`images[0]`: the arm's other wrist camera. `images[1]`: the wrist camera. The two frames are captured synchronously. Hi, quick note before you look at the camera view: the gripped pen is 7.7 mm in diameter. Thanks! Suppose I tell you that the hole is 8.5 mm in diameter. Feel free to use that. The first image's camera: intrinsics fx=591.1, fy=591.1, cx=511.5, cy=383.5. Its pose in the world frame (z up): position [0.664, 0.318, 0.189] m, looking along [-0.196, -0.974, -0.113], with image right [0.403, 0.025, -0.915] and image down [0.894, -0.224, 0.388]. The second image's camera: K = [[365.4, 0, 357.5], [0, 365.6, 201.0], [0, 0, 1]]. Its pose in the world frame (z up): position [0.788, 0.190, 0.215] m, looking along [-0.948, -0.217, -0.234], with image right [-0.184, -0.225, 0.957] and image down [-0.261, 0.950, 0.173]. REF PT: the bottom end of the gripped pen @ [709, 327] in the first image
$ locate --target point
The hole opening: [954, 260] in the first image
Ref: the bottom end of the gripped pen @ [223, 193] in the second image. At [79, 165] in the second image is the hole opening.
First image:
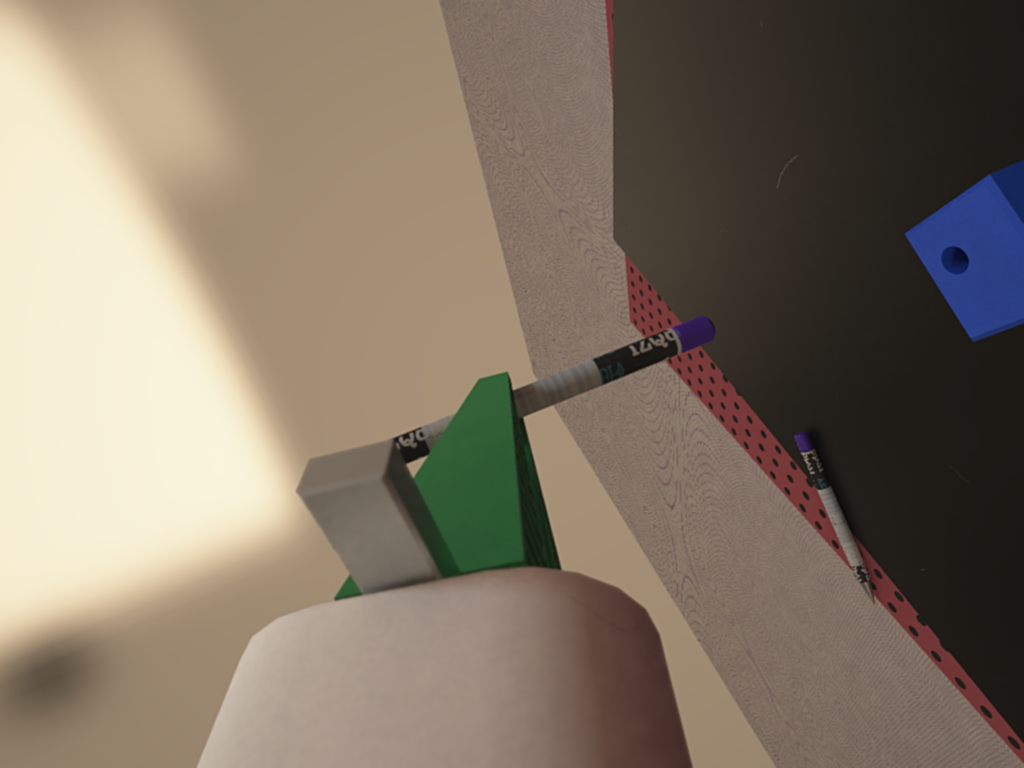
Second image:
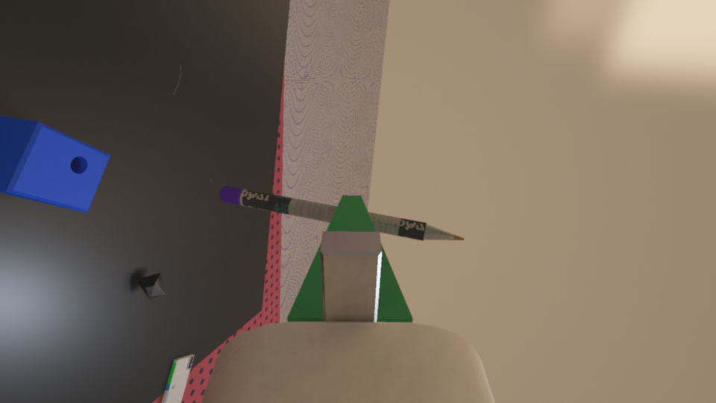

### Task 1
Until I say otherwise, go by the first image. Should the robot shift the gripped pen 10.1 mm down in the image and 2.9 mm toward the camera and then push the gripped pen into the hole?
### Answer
Yes. It's already straight, so go ahead.

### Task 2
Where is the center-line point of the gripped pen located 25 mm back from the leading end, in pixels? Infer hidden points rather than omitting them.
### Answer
[627, 359]

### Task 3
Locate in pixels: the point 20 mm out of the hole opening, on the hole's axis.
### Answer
[895, 286]

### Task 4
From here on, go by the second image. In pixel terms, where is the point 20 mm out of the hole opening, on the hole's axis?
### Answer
[112, 171]

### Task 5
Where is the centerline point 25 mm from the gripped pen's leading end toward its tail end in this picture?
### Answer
[272, 202]

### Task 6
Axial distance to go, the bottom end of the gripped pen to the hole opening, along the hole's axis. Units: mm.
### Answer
73.2 mm

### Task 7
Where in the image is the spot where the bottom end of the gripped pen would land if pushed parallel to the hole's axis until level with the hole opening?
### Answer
[98, 169]

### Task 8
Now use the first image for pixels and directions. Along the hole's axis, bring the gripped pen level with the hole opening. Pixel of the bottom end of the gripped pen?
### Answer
[930, 232]
